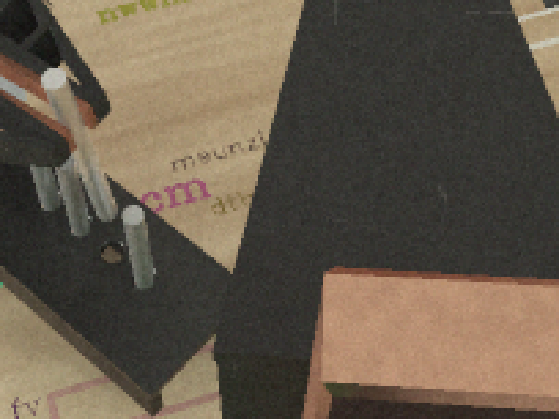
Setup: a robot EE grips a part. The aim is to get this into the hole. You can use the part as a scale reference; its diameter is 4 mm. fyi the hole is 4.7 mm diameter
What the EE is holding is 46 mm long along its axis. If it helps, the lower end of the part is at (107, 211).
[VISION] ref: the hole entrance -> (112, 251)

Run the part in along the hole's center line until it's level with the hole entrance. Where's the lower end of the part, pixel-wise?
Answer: (116, 251)
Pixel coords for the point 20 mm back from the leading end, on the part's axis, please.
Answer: (86, 160)
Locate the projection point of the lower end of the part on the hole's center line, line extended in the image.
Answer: (103, 211)
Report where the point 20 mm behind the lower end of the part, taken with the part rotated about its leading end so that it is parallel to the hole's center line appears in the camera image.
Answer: (95, 154)
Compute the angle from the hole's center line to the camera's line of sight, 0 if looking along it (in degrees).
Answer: 29°
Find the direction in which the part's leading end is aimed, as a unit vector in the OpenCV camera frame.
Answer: [0.12, 0.52, 0.84]
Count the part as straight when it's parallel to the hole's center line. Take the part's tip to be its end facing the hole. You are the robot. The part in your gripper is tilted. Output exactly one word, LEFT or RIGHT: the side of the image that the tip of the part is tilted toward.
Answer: RIGHT
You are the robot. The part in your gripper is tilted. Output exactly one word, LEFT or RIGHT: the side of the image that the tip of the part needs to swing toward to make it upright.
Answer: LEFT
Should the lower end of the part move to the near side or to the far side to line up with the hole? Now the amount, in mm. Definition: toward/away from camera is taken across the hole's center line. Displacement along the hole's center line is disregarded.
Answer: Far side, 0.2 mm
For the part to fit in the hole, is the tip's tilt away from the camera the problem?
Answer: Yes
